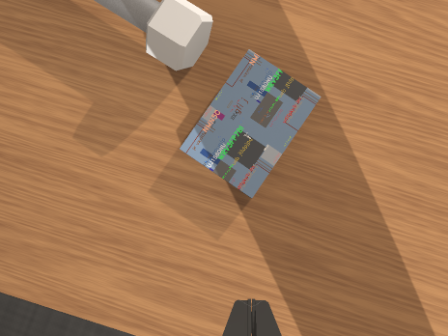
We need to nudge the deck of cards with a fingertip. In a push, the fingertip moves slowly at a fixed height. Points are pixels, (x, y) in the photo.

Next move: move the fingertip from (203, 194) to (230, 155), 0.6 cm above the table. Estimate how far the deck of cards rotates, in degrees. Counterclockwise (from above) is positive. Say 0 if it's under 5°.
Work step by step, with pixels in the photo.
In the photo, it goes mostly up.
The center of mass is at (250, 125).
The push's line passes through the center of mass.
Pushing up, through the center of mass, slides it with almost no turn.
Answer: 0
